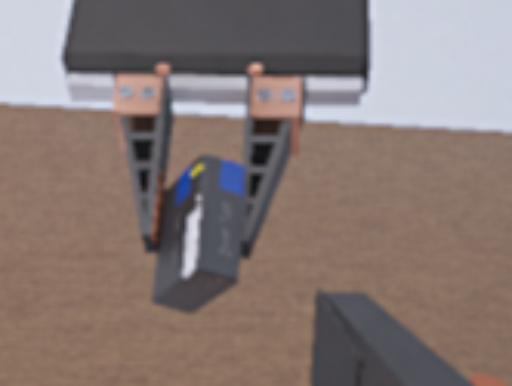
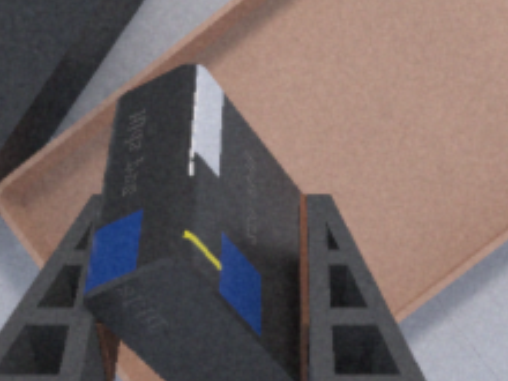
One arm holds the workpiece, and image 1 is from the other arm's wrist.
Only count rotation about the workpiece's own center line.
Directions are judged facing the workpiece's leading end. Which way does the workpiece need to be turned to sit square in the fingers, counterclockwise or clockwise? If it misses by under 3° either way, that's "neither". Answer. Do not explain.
counterclockwise
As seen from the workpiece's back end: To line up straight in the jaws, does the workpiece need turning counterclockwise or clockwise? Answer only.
clockwise
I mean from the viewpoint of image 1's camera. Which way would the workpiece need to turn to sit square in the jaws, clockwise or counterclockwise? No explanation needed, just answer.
counterclockwise
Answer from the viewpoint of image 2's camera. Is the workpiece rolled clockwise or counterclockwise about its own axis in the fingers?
counterclockwise
